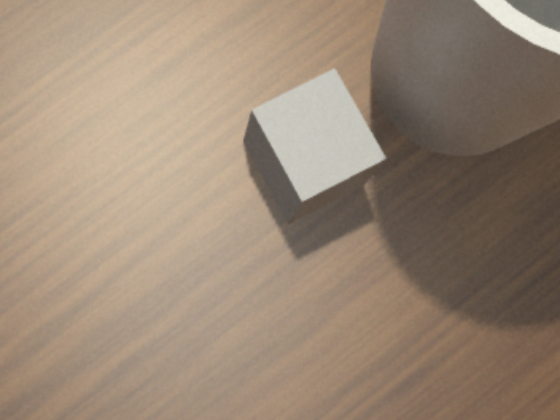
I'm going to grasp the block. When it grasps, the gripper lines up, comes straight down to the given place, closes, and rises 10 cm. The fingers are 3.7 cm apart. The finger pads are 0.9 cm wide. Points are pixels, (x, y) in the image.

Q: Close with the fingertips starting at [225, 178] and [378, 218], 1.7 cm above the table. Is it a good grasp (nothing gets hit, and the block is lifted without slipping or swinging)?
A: No
